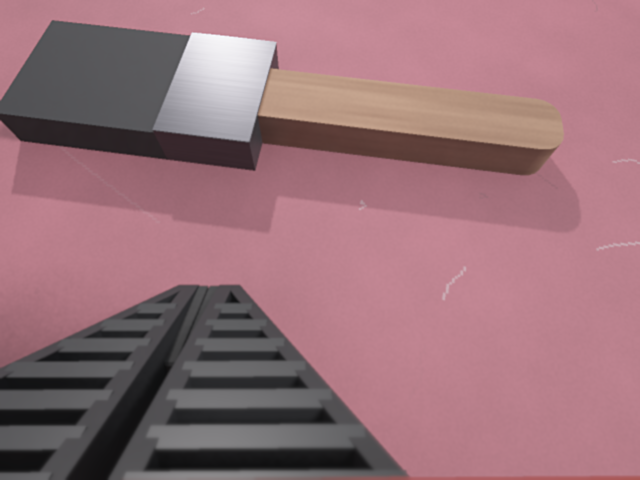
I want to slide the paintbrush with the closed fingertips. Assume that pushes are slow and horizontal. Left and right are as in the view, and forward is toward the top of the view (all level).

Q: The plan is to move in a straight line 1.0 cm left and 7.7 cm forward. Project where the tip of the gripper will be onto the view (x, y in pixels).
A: (207, 67)

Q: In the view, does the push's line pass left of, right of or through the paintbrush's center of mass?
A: Left of it

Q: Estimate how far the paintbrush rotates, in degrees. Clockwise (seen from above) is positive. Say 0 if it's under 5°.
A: 22
